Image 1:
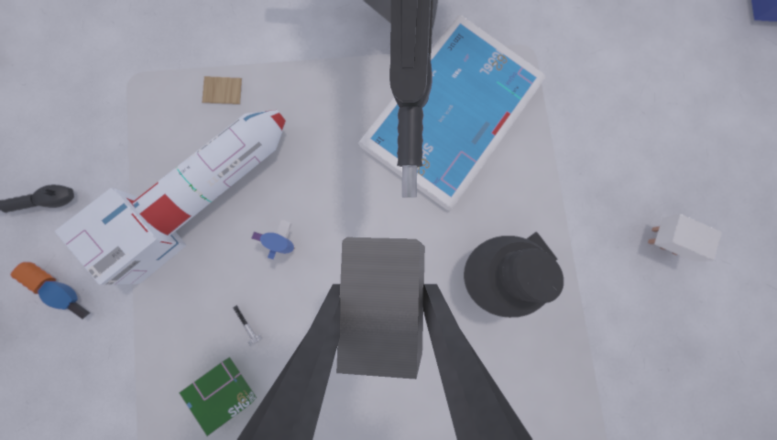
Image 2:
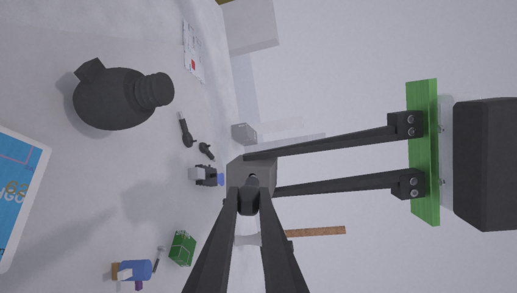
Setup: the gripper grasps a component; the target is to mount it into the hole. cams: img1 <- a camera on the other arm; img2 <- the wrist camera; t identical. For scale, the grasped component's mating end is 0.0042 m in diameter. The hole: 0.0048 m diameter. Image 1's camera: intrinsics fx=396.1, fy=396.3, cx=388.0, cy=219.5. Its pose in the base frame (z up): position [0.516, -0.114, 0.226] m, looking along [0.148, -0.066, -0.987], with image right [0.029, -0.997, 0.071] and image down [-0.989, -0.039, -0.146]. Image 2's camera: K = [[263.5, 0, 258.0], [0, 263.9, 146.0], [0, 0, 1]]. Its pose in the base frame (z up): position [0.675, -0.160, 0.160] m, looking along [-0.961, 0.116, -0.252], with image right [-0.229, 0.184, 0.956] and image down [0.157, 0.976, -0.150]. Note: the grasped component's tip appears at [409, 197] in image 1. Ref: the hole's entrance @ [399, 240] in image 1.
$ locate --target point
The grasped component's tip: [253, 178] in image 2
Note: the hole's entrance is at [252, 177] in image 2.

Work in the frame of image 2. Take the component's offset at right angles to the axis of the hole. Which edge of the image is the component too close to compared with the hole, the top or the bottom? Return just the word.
top
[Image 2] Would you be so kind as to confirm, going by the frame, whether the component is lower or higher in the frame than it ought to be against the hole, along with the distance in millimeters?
Higher, 2.6 mm
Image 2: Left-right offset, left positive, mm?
-2.9 mm
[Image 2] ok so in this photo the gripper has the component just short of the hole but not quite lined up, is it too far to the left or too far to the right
too far to the right
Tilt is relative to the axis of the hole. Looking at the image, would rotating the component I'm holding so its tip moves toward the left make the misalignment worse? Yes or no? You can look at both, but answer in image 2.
Yes
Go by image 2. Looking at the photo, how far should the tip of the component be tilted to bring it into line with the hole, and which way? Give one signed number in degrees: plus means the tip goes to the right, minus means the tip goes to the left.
8°
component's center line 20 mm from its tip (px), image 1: [410, 125]
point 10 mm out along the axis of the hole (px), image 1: [400, 205]
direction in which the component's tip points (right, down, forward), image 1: [-0.01, 1.00, 0.04]
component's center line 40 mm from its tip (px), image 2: [247, 205]
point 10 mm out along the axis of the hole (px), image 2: [248, 182]
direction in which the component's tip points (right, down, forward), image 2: [0.04, -0.15, 0.99]
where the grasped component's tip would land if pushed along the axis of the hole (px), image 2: [257, 173]
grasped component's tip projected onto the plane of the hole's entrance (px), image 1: [408, 239]
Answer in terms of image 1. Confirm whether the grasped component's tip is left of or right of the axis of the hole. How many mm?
right, 2.4 mm
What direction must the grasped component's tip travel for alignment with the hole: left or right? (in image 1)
left
